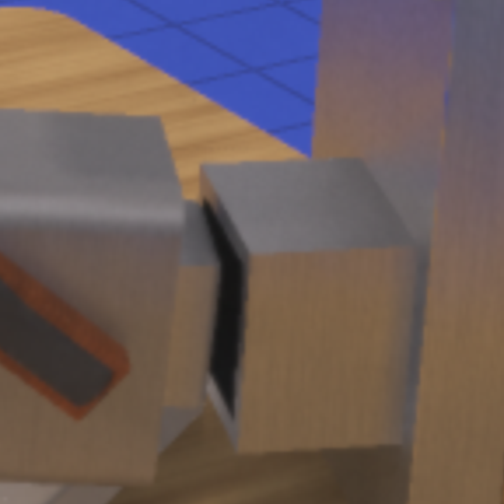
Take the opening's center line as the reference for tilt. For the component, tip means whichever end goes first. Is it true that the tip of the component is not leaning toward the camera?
No
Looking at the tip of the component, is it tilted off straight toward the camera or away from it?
Toward
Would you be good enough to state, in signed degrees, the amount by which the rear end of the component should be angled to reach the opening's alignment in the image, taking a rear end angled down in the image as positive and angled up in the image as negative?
+5°
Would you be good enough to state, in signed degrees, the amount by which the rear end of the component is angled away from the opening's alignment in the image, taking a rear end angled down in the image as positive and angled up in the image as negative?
-5°
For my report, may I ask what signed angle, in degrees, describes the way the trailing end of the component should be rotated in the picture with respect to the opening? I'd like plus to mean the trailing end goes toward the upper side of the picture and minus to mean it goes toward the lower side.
-5°
